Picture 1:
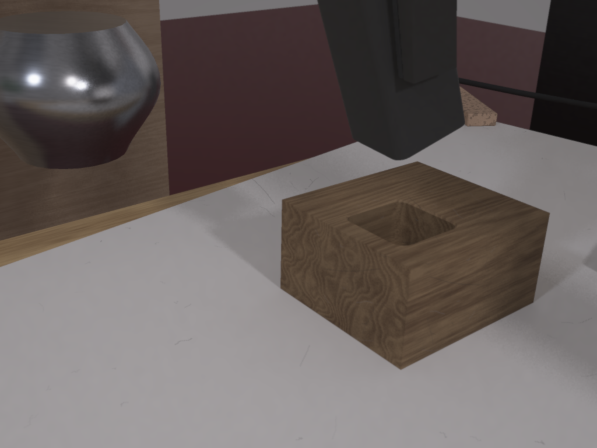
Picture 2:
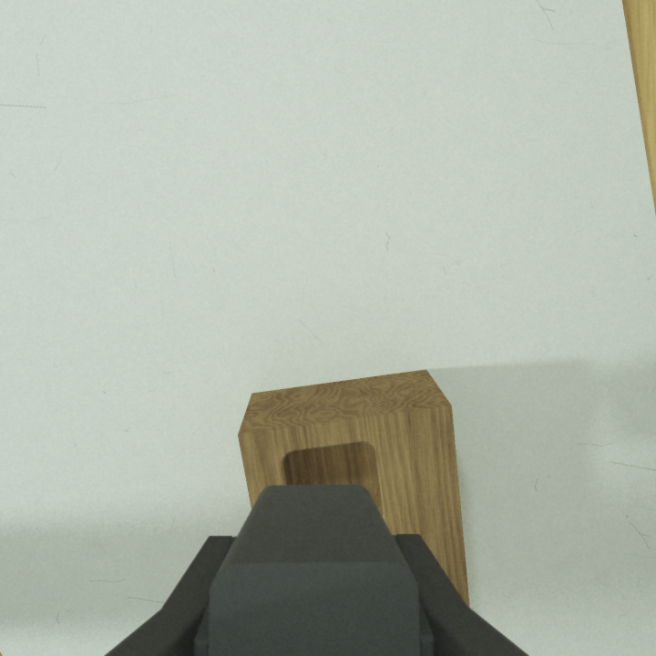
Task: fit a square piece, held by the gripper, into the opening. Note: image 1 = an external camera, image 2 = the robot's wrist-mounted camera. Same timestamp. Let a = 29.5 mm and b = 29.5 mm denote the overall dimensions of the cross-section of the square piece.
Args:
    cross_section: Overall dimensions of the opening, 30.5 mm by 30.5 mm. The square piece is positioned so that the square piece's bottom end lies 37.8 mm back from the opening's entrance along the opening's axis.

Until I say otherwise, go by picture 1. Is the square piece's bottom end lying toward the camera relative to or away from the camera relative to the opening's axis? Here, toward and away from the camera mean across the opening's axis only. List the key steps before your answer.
Picture 1: tip at (407, 129), opening at (401, 221)
Picture 2: tip at (314, 543), opening at (333, 490)
Let g be the gap along the axis, d the offset away from picture 1's camera, and s the offset to the right in picture 1
s ≈ -0.8 mm
In picture 1 it looks 30.8 mm out along the axis: 0.91 g + 0.41 d = 30.8
In picture 2 it looks -5.8 mm across the axis (right is positive): 0.72 d - 0.69 s = -5.8
Solving: g = 37.8 mm, d = -8.8 mm
So: toward
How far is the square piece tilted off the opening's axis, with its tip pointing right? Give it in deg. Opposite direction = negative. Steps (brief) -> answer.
Tip at (407, 129)
30 mm back along its center line: (390, 47)
If it were straight, that would be at (415, 39)
The difference has a component of 24.2 px left
At about 3.18 px/mm, that's 24.2 / 3.18 = 7.6 mm
Its back end leans asin(7.6 / 30) = 15° that way, so its tip points right
So: 15
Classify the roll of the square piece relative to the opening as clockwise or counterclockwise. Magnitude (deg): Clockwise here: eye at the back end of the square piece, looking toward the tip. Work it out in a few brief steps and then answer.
Across its tip, its midline runs from (372, 149) to (440, 110)
Matched to the opening, that would run from (376, 150) to (436, 109)
So it's rolled about 8° clockwise
So: 8° clockwise
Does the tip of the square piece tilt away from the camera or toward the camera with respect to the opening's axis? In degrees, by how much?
13° away
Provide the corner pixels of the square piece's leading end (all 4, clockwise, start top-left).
(347, 136), (413, 99), (470, 122), (399, 163)
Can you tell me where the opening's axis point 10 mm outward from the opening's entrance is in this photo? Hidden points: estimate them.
(403, 196)
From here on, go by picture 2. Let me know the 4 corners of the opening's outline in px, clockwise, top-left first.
(281, 454), (374, 441), (384, 524), (294, 537)
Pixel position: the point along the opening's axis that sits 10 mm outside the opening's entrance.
(334, 506)
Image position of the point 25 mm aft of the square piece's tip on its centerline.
(314, 576)
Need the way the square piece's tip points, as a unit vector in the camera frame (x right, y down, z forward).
[-0.02, 0.12, 0.99]
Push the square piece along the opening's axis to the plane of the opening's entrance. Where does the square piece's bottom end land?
(314, 473)
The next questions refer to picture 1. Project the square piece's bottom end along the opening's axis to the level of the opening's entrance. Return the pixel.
(398, 230)
